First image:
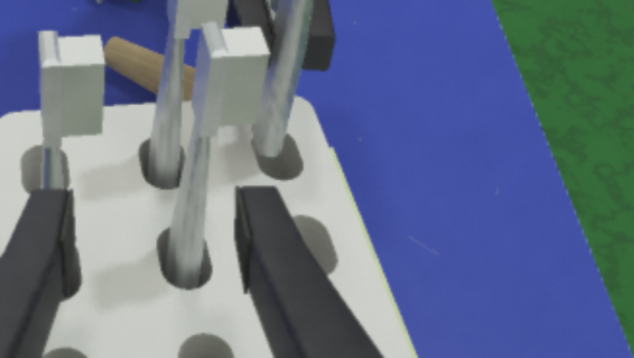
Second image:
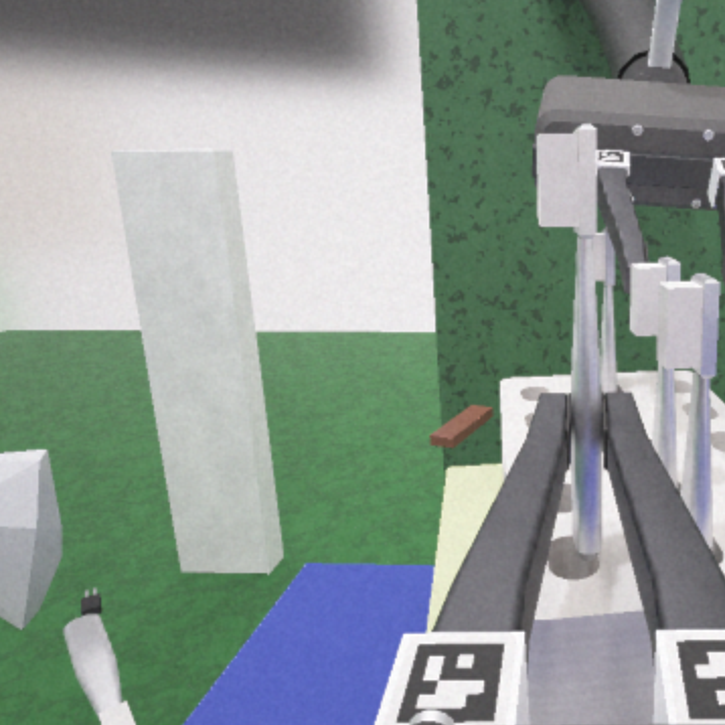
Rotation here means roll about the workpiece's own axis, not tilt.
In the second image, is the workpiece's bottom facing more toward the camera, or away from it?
Away
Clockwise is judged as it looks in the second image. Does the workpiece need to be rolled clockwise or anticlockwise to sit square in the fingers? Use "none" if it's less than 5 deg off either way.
Clockwise
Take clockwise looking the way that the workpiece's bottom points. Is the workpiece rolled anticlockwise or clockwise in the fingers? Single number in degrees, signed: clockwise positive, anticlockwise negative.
-8
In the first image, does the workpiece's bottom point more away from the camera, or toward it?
Away
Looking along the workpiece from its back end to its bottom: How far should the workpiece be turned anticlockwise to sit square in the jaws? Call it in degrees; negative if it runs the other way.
-8
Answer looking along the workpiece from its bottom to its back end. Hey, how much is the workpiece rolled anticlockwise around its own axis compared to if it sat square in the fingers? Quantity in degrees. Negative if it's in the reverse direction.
-8
